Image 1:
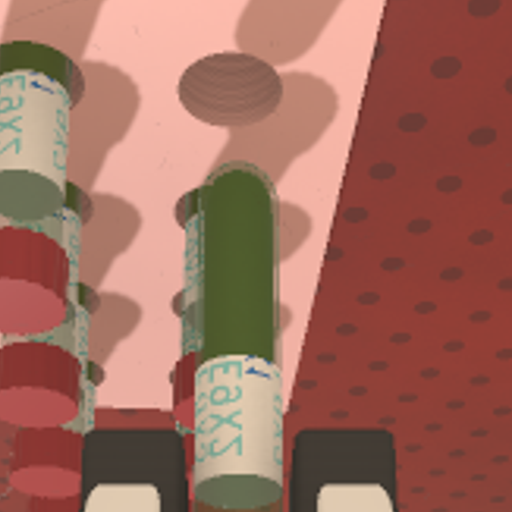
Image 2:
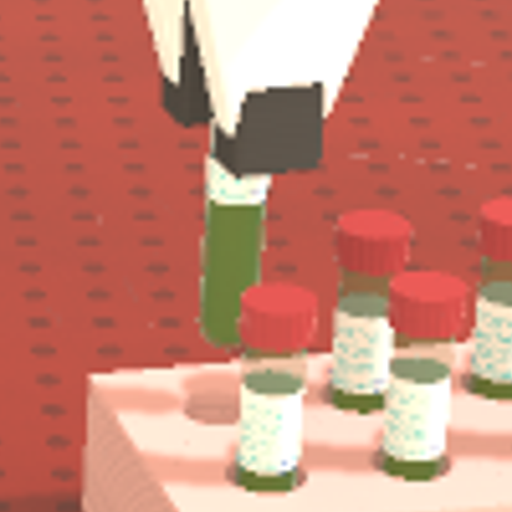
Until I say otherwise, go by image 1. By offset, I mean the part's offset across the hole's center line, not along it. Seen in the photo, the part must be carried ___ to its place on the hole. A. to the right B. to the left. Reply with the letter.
B
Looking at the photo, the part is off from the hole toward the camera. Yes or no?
No
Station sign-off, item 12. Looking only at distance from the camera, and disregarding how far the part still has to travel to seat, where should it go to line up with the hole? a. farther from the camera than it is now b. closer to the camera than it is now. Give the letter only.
b
